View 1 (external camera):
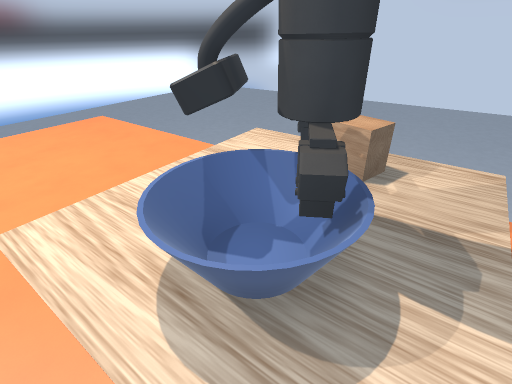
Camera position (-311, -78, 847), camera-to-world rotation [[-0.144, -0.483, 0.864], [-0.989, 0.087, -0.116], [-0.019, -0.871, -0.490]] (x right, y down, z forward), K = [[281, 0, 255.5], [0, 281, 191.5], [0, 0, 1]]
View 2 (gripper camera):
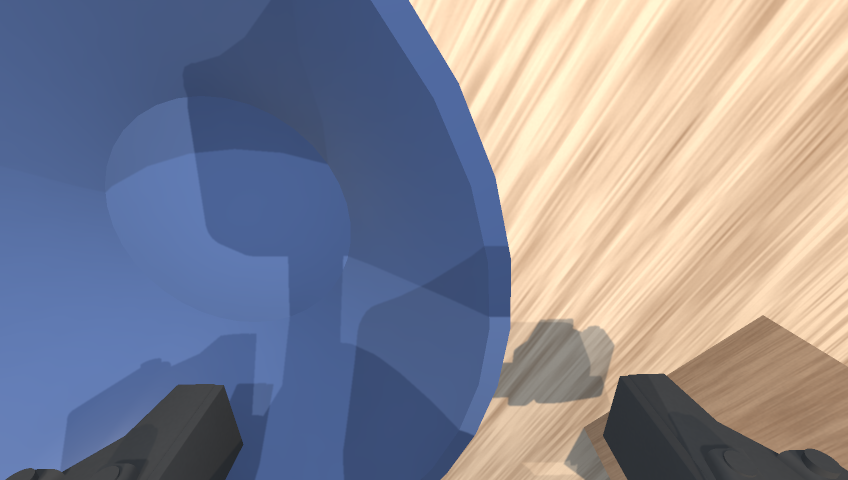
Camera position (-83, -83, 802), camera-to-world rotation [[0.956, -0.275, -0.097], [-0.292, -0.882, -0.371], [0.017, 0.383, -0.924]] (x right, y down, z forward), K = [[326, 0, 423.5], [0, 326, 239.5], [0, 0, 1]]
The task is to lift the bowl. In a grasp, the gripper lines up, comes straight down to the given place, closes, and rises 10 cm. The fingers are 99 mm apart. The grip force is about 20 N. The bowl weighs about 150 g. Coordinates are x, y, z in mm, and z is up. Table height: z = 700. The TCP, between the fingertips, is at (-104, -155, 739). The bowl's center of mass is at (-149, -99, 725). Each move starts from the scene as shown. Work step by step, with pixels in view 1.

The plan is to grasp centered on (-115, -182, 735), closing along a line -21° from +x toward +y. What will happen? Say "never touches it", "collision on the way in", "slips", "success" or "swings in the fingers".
Open fingertips: (350, 217) and (344, 161)
Their height above the table: 35 mm
Way in: a finger hits the bowl at (368, 191).
Answer: collision on the way in

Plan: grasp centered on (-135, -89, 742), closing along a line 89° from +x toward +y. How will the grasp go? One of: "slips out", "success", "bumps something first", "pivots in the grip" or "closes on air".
Open fingertips: (170, 204) and (306, 193)
Their height above the table: 42 mm
Way in: a finger hits the bowl at (160, 179).
Answer: bumps something first
